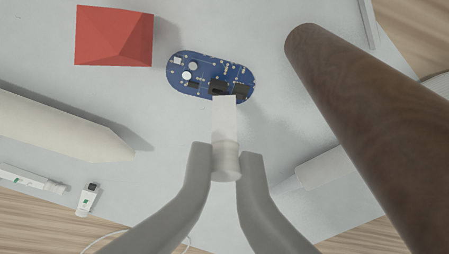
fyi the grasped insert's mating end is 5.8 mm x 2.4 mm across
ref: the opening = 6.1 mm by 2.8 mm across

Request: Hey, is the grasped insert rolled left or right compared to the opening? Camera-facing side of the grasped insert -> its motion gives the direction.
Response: Left

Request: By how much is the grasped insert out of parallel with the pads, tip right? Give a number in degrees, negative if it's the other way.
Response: 0

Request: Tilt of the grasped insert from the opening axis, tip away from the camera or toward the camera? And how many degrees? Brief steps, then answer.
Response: If it were straight, the grasped insert would be seen about 29° from end-on
It's seen about 31° from end-on
Its rear end leans 31 - 29 = 2° away from the camera, so its tip points toward the camera
Answer: Toward, 2 deg

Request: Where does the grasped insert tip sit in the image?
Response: [224, 93]

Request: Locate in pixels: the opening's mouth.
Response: [217, 91]

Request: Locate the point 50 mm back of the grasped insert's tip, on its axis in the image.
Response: [224, 164]

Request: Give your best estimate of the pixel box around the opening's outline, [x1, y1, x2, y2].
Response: [211, 88, 223, 94]

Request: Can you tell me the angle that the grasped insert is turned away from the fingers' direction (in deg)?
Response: 0 deg

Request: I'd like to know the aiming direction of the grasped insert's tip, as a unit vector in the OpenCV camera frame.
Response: [0.00, -0.64, 0.77]

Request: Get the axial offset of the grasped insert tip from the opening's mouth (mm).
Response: 1.9 mm

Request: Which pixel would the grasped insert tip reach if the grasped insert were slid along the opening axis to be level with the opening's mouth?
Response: [224, 91]

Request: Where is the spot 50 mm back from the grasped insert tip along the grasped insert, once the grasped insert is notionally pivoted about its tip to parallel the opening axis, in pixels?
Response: [224, 161]

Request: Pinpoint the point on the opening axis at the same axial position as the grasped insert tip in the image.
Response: [217, 93]

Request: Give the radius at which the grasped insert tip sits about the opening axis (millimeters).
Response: 3.8 mm
